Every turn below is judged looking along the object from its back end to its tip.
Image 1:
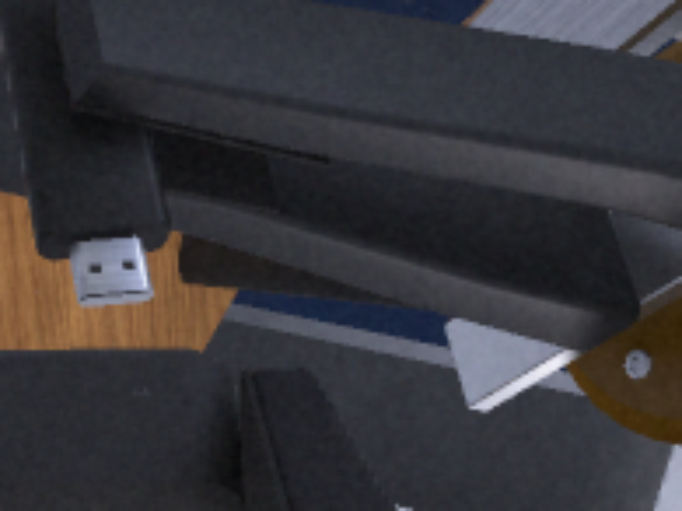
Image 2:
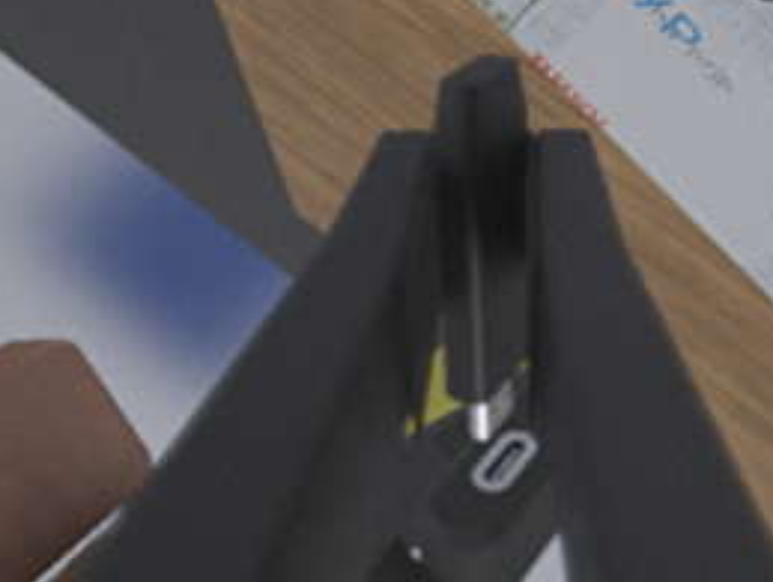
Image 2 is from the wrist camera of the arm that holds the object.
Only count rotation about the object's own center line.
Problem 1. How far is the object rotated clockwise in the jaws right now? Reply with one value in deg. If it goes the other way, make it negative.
24.0

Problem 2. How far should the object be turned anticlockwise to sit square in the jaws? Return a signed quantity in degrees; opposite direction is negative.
24.0
